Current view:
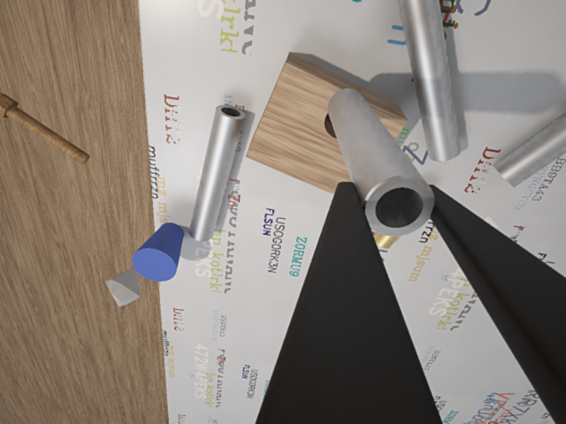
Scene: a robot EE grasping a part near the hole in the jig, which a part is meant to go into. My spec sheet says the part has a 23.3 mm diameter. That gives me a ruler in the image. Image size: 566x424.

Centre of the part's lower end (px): (346, 107)
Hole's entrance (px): (342, 122)
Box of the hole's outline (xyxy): [324, 105, 360, 139]
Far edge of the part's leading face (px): (349, 124)
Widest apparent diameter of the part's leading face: 38 px
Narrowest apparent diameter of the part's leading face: 35 px
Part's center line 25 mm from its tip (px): (352, 118)
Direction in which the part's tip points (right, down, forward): [0.03, -0.49, 0.87]
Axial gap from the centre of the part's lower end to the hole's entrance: 19.6 mm
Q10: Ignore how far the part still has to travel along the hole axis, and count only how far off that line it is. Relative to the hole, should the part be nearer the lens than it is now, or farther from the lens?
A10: Farther
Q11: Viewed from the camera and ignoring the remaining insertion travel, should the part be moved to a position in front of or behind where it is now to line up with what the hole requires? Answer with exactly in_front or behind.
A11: behind
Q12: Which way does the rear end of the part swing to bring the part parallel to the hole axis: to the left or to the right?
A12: Left
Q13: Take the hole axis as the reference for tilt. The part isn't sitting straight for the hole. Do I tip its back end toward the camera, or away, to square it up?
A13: Away
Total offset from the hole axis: 17.7 mm
